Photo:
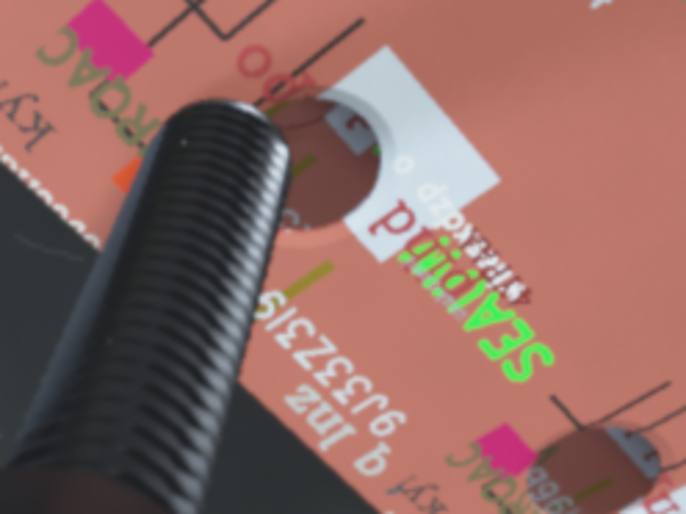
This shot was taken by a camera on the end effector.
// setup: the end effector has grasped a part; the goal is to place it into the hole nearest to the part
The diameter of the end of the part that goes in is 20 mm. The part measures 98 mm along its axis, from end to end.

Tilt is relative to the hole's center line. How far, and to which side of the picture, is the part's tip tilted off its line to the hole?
10° to the right
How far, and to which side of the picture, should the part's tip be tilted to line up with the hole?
10° to the left
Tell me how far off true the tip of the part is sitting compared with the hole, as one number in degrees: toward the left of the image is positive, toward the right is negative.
-10°
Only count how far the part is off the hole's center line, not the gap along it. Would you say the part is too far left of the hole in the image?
Yes
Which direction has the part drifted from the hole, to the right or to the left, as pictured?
It has drifted to the left.
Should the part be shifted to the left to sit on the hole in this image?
No
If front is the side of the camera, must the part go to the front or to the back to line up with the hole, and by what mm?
To the back, 5 mm.
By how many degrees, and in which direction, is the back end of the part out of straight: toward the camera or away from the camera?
3°, toward the camera
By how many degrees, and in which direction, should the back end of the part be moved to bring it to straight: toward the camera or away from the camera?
3°, away from the camera
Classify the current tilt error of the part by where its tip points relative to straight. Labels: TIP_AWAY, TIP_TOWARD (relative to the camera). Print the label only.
TIP_AWAY
